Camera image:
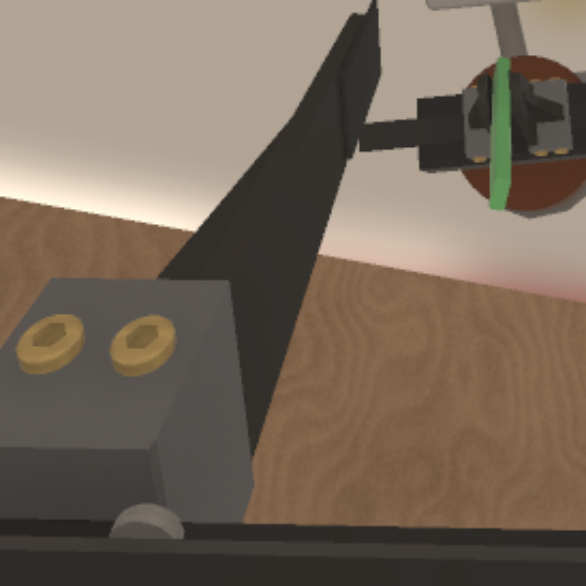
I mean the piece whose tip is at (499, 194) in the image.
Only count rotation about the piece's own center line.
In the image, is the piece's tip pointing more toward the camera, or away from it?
toward
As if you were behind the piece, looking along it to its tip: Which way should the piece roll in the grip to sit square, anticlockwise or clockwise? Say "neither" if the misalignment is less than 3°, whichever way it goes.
clockwise
